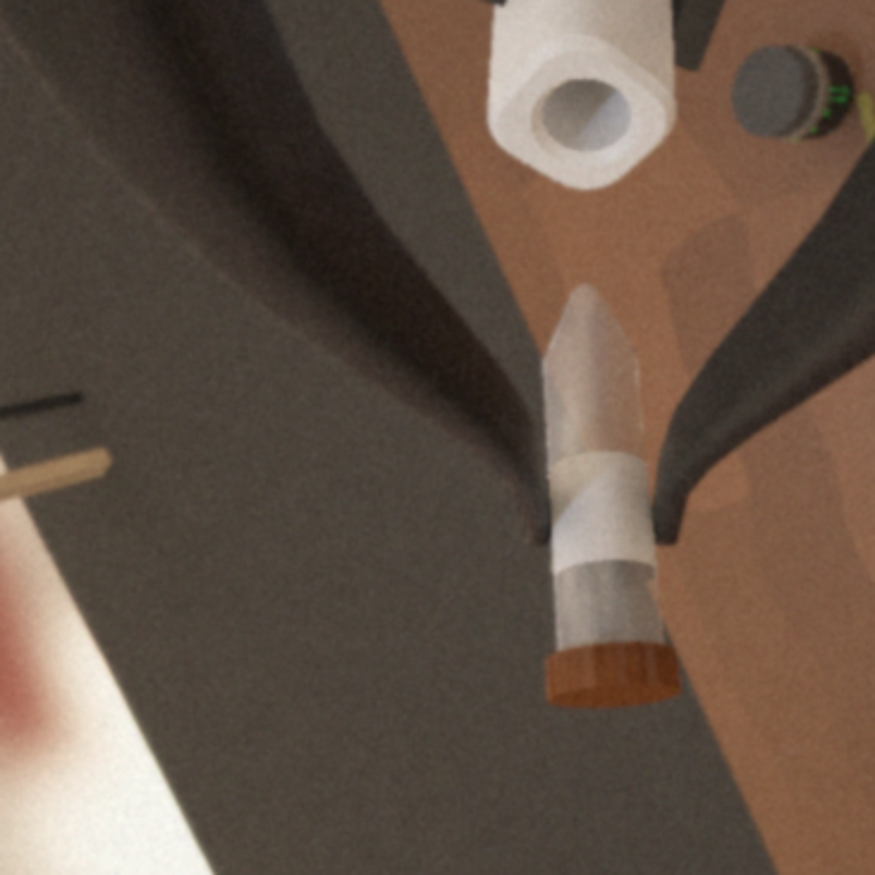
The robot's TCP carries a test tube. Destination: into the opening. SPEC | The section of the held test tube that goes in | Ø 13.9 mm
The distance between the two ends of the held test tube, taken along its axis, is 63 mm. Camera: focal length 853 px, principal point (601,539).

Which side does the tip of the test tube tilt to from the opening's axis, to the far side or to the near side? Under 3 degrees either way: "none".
none
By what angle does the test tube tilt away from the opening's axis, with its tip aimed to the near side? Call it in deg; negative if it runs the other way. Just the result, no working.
1
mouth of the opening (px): (586,124)
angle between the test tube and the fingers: 90 degrees
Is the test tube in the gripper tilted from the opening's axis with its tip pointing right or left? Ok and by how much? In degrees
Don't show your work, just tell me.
left, 4 degrees
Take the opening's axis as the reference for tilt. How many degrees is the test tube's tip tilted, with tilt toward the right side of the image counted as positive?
-4°
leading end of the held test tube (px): (585,291)
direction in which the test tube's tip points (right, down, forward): [-0.07, -0.94, 0.34]
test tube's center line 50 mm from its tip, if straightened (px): (582,601)
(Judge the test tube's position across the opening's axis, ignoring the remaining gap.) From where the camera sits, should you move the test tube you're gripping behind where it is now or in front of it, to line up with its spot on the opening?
In front
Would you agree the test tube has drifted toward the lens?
No
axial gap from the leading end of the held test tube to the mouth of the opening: 27.5 mm
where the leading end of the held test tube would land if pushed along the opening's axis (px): (586,153)
